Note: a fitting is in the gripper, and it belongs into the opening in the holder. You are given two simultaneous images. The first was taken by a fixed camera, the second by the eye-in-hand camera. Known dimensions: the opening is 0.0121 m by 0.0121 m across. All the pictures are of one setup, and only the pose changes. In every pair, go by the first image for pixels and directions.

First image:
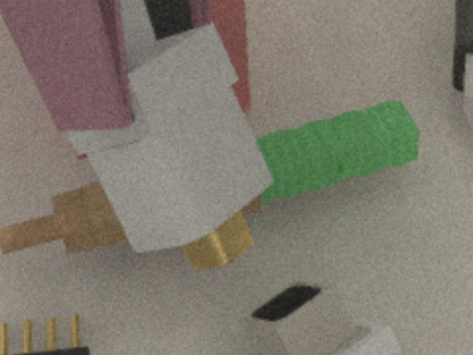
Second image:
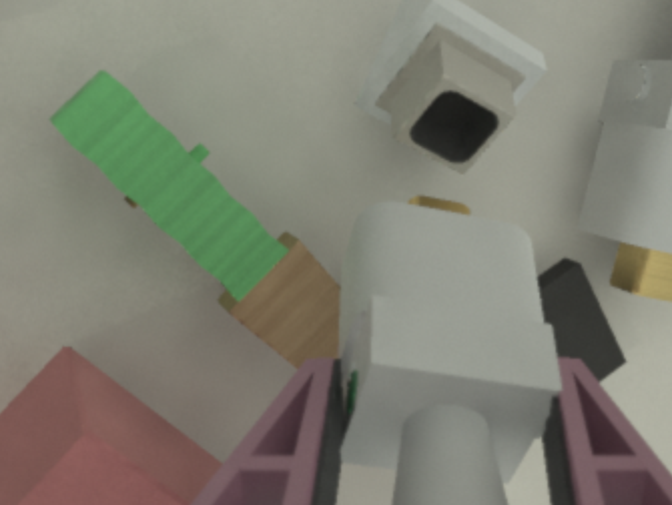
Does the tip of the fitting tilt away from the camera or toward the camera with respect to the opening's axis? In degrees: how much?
0°

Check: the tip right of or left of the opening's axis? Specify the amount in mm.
7.2 mm left

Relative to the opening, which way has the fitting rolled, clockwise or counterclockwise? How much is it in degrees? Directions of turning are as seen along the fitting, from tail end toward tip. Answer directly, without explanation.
19° counterclockwise

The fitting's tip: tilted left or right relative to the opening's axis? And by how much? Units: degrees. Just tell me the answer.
1° left

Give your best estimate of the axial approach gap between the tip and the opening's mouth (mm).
11.9

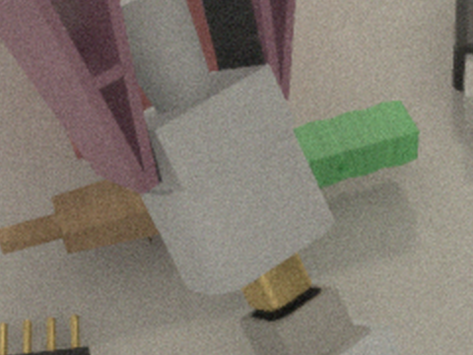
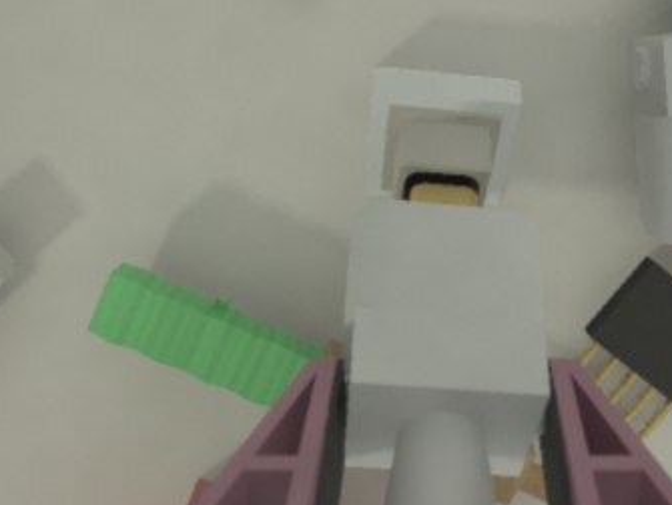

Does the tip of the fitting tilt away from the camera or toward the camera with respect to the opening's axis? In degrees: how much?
0°

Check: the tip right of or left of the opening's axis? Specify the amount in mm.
0.2 mm left

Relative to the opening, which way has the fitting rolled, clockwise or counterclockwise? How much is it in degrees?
0°

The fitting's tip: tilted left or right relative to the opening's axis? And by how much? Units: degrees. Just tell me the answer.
0°

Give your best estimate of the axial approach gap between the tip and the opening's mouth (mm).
1.9

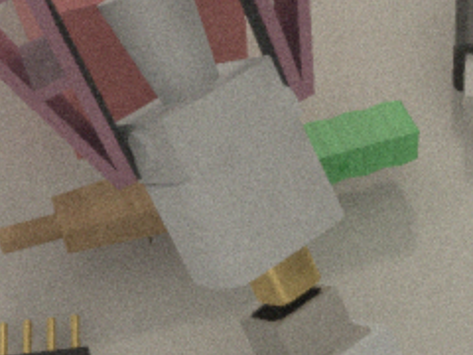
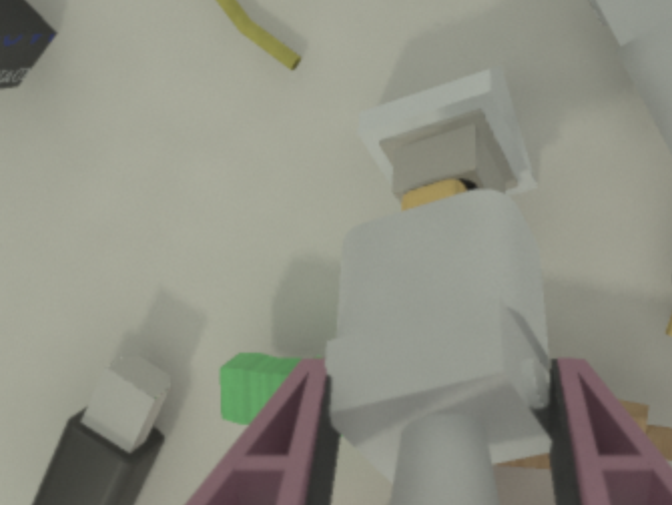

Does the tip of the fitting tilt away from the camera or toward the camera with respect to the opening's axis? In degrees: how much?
1° toward

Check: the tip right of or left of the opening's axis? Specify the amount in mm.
1.9 mm right

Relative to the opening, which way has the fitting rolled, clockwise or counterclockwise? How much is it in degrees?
1° counterclockwise

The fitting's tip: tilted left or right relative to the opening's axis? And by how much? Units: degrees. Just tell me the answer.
0°

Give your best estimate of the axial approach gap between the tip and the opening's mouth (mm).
3.6

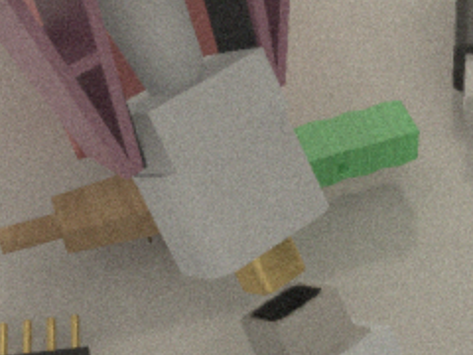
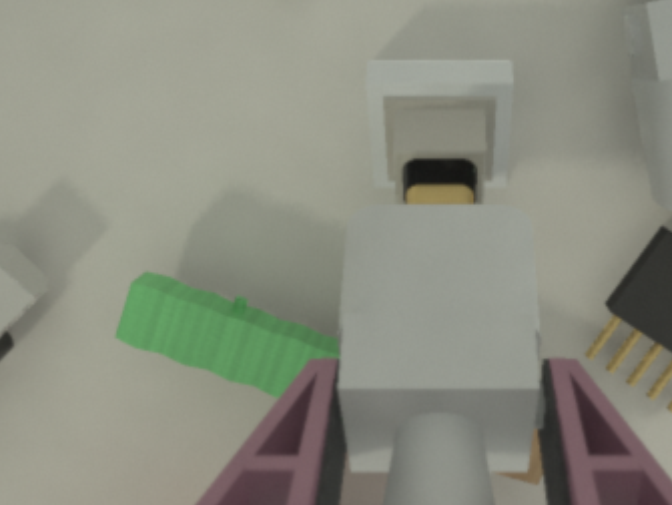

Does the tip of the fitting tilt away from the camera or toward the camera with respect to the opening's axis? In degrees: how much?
0°

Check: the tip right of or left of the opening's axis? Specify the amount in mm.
0.0 mm

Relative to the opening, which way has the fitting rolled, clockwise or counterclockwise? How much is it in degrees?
0°

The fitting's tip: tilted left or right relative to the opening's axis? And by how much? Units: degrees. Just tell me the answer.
0°

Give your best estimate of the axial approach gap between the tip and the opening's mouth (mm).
5.3

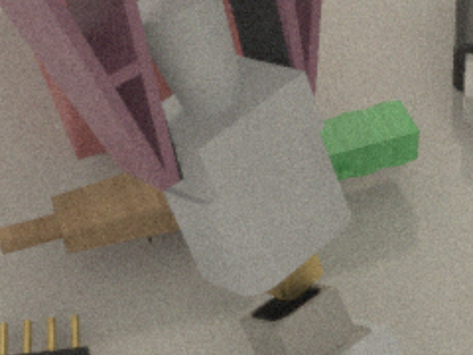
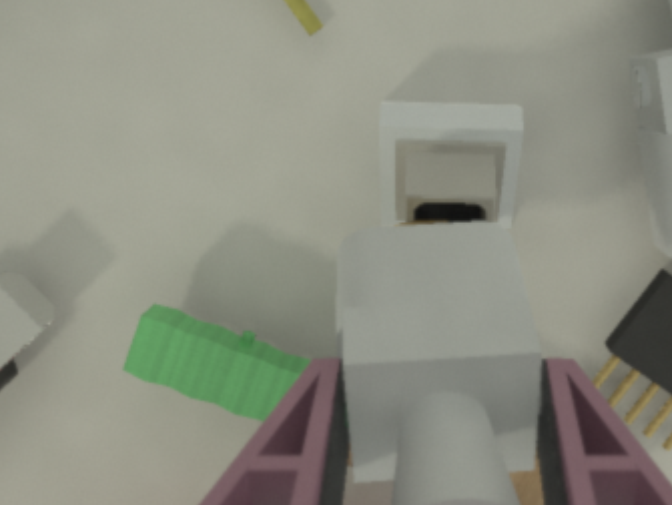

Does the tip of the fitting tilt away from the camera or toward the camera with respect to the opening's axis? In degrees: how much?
15° away

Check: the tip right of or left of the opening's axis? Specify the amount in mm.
3.0 mm right

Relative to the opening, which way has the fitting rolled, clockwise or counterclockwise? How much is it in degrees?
2° counterclockwise

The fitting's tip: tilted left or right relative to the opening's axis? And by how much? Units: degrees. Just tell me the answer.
2° left

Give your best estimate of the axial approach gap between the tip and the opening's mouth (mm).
2.2

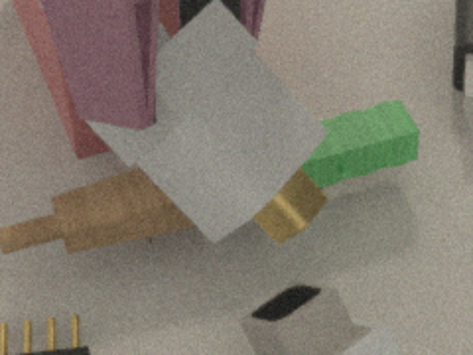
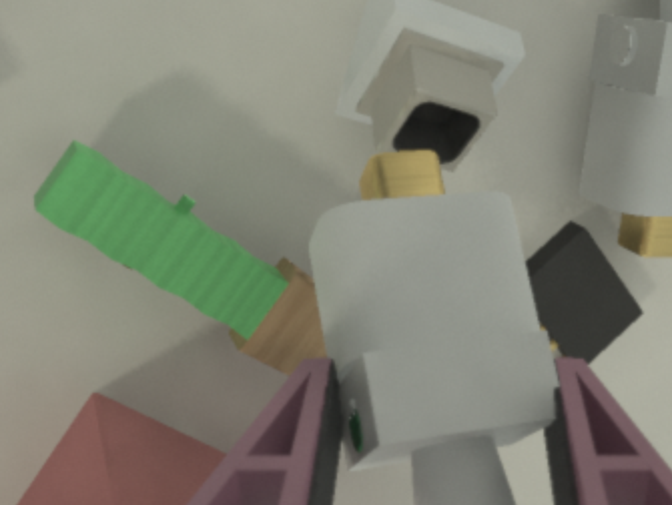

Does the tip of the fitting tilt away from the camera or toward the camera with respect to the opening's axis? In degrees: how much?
7° toward

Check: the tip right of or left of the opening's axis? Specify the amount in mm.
10.4 mm right

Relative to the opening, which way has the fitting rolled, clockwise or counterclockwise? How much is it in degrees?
16° counterclockwise

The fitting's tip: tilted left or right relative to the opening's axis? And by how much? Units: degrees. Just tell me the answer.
18° right

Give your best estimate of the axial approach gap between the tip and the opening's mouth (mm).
13.2
